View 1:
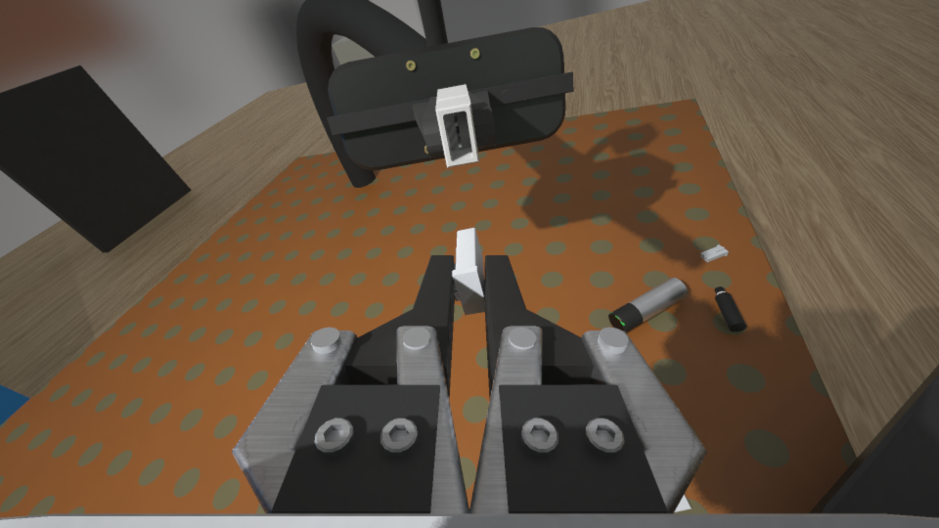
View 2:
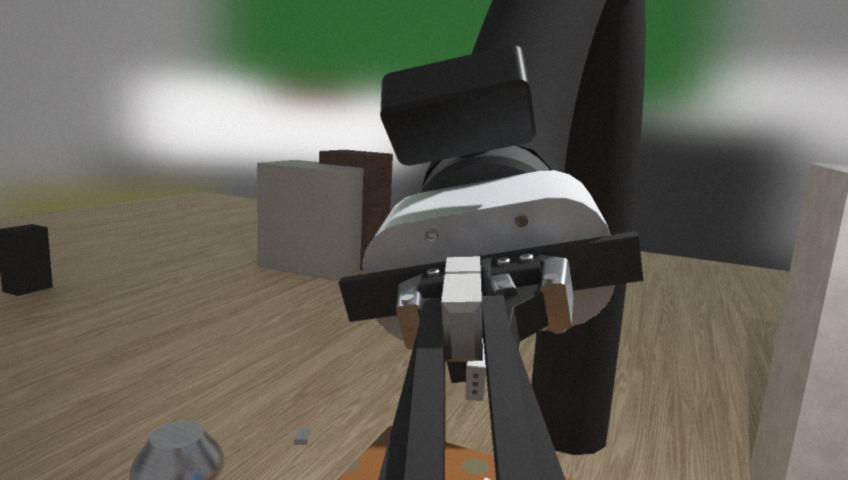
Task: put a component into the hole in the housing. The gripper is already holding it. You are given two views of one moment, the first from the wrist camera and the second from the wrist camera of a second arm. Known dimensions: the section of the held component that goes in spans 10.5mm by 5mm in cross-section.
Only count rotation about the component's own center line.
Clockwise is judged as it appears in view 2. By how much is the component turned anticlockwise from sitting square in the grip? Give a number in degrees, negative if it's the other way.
-13
